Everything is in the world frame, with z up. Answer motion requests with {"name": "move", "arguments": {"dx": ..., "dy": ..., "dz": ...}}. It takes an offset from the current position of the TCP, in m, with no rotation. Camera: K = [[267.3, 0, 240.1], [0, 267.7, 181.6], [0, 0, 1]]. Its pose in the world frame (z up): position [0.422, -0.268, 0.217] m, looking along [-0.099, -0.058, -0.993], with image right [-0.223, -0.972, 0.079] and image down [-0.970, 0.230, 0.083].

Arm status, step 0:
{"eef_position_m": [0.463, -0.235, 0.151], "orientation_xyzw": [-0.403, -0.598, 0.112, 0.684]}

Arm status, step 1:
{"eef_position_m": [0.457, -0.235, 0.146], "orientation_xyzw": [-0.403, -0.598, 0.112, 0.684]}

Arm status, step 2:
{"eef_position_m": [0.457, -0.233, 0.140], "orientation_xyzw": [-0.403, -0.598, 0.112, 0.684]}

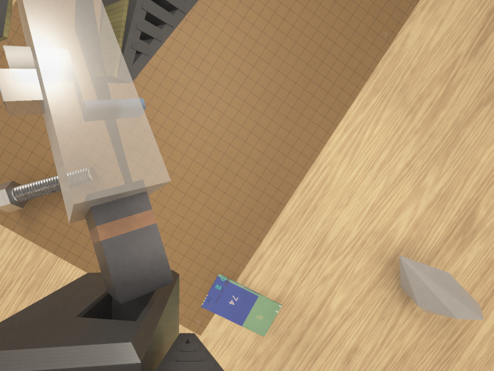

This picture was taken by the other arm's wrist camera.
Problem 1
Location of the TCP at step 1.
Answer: [0.457, -0.235, 0.146]

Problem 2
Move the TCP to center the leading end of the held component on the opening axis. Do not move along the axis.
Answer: {"name": "move", "arguments": {"dx": 0.001, "dy": 0.004, "dz": -0.001}}
